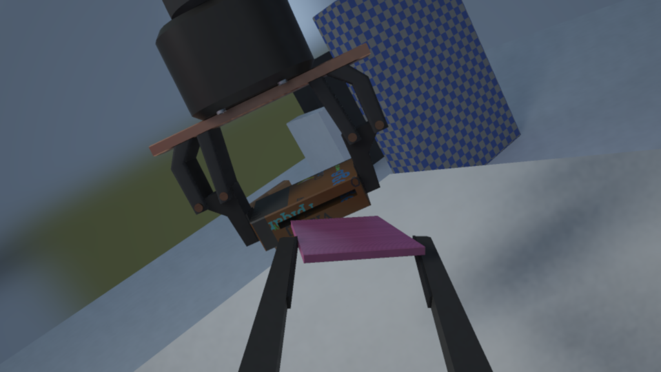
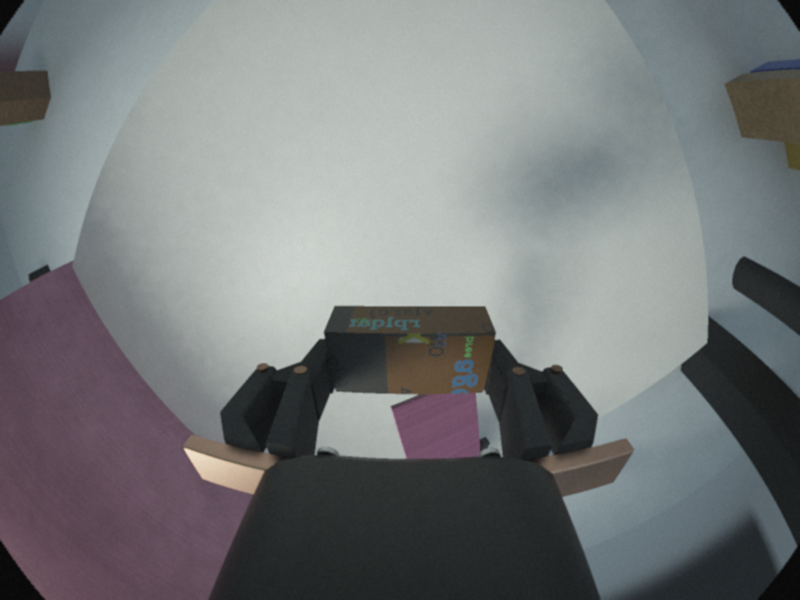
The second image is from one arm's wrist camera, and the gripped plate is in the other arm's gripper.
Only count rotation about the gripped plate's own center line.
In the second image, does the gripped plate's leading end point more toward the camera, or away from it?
Toward
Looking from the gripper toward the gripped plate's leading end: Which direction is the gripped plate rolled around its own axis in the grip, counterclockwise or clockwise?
Counterclockwise
